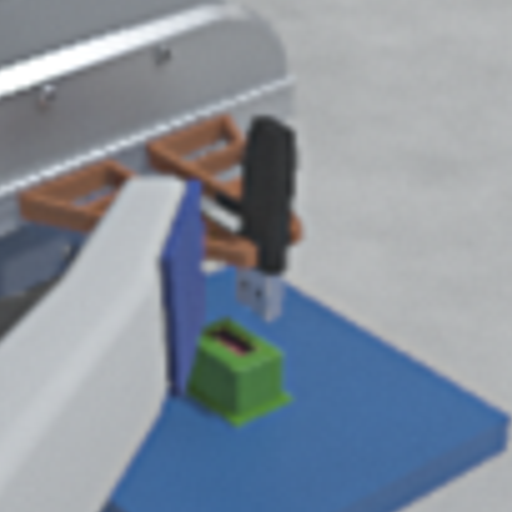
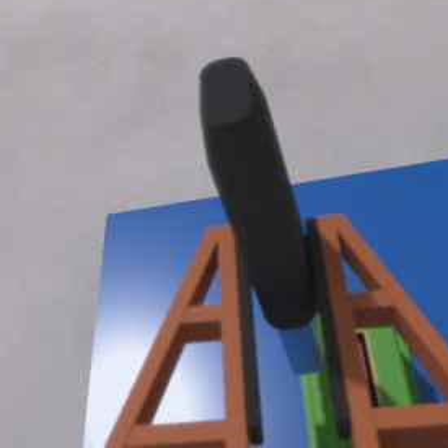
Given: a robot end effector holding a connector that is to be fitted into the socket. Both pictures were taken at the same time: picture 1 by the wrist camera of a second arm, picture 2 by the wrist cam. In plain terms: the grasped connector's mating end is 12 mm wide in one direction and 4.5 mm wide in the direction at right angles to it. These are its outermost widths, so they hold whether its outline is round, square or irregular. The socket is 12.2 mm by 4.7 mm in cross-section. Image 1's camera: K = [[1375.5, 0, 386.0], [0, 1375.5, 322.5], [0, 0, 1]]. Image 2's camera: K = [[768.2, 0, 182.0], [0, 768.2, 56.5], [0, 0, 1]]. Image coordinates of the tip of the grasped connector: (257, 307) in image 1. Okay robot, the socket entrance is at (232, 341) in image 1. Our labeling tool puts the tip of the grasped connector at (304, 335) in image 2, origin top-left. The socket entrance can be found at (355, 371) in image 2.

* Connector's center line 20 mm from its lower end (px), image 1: (263, 232)
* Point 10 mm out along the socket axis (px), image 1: (233, 305)
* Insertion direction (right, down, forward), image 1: [-0.07, 0.86, 0.51]
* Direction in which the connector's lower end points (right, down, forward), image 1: [-0.12, 0.85, 0.51]
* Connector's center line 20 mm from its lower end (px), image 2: (275, 246)
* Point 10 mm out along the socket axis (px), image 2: (347, 334)
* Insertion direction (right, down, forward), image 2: [0.24, 0.76, 0.60]
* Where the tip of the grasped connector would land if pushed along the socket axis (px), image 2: (312, 365)
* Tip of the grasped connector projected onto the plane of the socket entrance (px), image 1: (256, 337)

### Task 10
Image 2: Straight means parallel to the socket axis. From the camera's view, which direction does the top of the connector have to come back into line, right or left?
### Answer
Right

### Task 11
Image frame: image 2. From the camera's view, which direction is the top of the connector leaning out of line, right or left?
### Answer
Left

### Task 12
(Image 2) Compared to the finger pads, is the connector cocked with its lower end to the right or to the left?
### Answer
Right

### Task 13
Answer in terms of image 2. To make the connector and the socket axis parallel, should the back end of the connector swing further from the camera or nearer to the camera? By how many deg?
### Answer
2° nearer

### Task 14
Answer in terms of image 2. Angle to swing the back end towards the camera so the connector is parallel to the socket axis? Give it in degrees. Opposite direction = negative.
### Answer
2

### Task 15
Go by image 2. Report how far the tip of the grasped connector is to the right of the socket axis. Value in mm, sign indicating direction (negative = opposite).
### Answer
-5.8

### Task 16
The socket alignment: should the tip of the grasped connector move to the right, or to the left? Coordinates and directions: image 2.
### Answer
Right

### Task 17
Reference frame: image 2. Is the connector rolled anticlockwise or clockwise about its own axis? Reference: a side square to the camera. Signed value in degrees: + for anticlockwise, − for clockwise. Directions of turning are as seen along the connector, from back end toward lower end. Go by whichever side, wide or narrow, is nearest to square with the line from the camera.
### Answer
-9

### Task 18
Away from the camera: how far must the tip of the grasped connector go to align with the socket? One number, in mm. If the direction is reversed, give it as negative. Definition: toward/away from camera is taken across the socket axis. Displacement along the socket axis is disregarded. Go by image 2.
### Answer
-2.2

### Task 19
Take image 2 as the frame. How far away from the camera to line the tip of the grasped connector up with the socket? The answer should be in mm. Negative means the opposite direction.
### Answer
-2.2
